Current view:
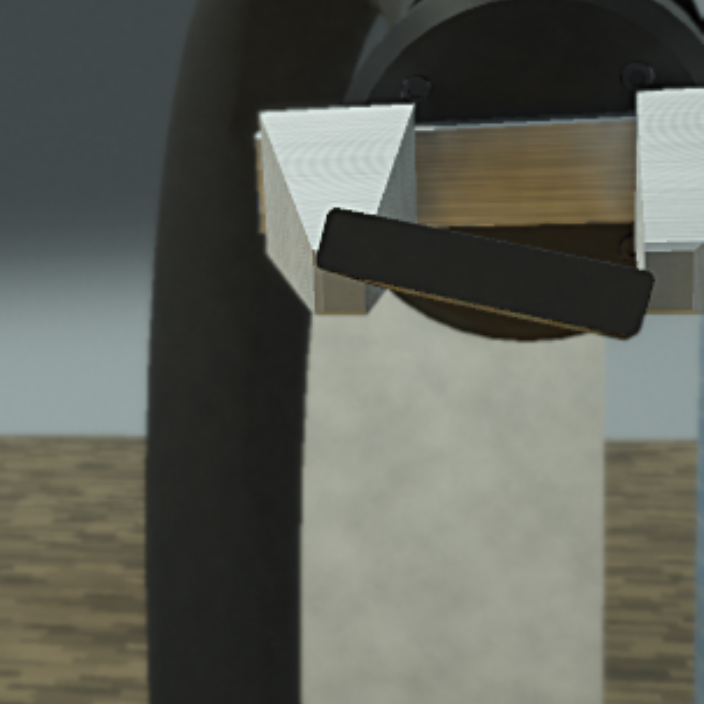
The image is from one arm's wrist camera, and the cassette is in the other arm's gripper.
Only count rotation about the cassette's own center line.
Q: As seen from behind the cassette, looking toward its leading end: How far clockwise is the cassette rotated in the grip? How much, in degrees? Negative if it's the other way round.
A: -14
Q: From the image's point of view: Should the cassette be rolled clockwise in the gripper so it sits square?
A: no
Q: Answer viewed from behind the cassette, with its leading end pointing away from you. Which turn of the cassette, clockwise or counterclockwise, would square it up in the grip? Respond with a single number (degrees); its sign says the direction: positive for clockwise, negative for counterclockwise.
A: +14
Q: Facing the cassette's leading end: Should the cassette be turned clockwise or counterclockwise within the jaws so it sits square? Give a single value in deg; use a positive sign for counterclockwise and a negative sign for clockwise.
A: +14
